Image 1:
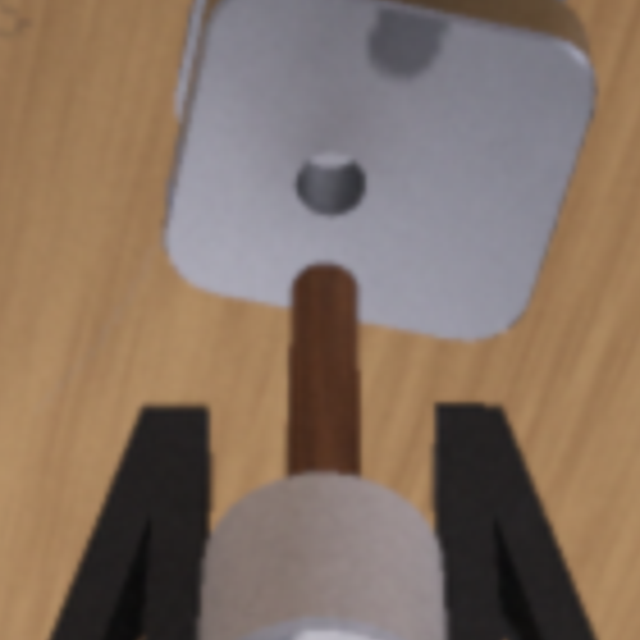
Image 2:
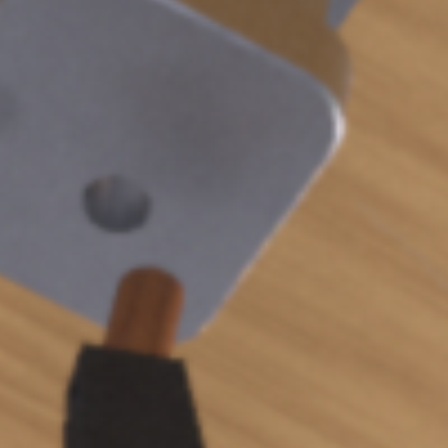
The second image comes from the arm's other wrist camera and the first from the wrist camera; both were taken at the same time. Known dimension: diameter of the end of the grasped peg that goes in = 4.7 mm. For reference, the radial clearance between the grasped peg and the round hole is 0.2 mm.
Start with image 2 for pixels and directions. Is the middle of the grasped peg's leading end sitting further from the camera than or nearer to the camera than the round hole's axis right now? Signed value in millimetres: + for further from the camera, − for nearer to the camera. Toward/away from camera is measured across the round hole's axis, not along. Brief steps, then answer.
Image 2: tip at [150, 293], round hole at [116, 204]
Image 1: tip at [324, 291], round hole at [330, 185]
Let g be the gap along the axis, d the offset away from image 2's camera, and s the offset to the right in image 2
s ≈ 4.0 mm
In image 2 it looks 5.2 mm out along the axis: 0.61 g + 0.79 d - 0.02 s = 5.2
In image 1 it looks -0.5 mm across the axis (right is positive): -1.0 d + 0.03 s = -0.5
Solving: g = 7.9 mm, d = 0.6 mm
=> 0.6
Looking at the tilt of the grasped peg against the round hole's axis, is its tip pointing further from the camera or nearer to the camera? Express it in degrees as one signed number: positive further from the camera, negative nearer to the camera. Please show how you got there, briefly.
Tip at [150, 293]
10 mm back along its center line: [127, 386]
If it were straight, that would be at [127, 385]
The difference has a component of 0.8 px further from the camera
At about 11.22 px/mm, that's 0.8 / 11.22 = 0.1 mm
Its rear end leans asin(0.1 / 10) = 1° that way, so its tip points nearer to the camera
=> -1
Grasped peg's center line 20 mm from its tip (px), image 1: [323, 460]
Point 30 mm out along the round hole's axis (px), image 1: [333, 426]
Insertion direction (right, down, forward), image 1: [0.00, -0.62, 0.79]
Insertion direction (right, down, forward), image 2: [0.17, -0.71, 0.68]
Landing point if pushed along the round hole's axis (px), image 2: [167, 225]
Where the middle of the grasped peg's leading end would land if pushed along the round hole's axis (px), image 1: [324, 234]
